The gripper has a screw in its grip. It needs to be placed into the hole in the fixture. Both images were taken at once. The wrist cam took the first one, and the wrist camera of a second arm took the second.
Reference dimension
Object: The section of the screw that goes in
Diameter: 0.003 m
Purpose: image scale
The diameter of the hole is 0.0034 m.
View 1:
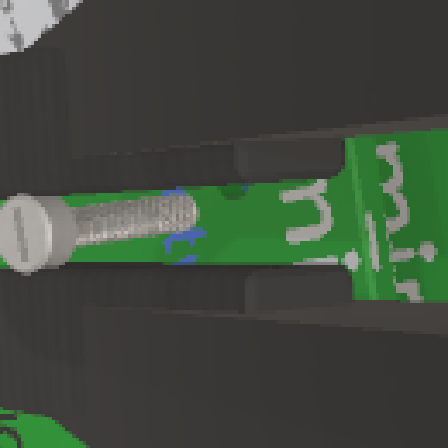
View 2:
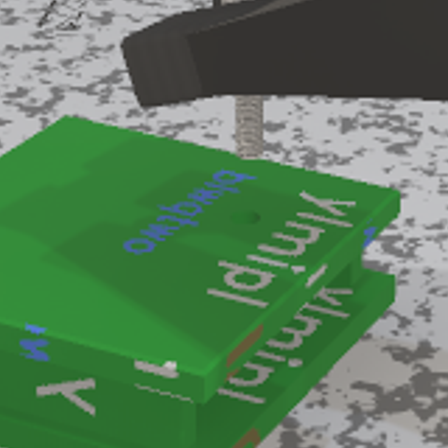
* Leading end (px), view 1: [184, 212]
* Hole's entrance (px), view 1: [233, 180]
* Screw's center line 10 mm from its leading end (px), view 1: [100, 223]
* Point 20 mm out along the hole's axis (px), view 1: [71, 188]
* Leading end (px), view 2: [249, 154]
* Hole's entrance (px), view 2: [245, 217]
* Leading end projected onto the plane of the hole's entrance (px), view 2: [247, 230]
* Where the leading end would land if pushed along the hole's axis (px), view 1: [253, 207]
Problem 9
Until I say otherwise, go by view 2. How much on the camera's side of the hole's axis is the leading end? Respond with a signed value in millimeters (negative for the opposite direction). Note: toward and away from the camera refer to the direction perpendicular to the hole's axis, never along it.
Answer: 3.0
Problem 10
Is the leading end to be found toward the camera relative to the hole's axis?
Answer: Yes
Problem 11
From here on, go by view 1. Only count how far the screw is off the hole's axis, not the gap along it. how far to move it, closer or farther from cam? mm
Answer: farther, 1.9 mm
